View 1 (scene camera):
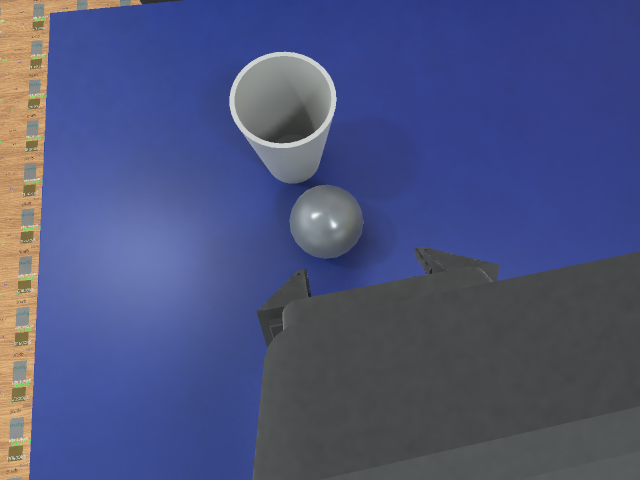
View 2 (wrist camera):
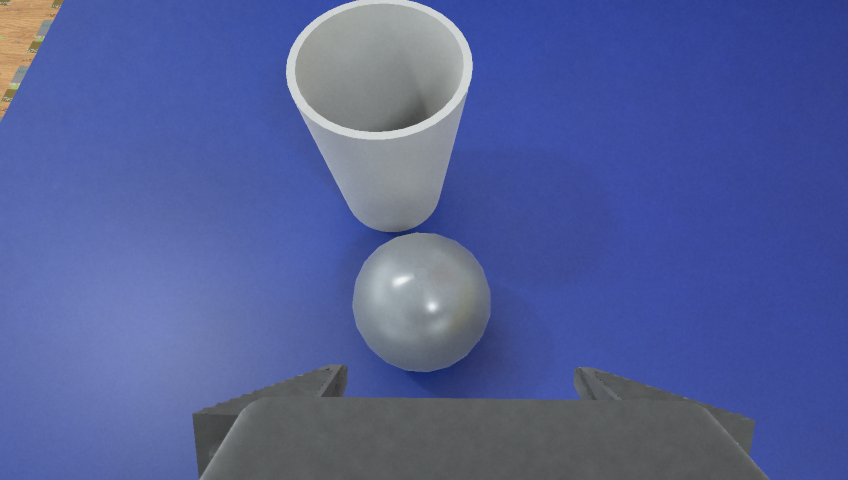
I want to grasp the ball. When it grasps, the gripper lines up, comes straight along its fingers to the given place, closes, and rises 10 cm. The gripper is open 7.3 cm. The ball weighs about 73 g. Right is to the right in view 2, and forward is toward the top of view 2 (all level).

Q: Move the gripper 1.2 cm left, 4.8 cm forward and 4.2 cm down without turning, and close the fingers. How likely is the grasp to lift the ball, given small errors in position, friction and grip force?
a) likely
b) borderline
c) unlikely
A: b

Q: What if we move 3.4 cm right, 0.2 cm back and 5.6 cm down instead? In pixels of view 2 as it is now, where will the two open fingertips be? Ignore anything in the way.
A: (447, 409) and (625, 411)

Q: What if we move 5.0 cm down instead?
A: (363, 401) and (544, 403)

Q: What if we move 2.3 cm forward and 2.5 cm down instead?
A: (359, 328) and (551, 330)

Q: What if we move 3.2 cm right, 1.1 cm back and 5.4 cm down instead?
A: (444, 431) and (626, 433)
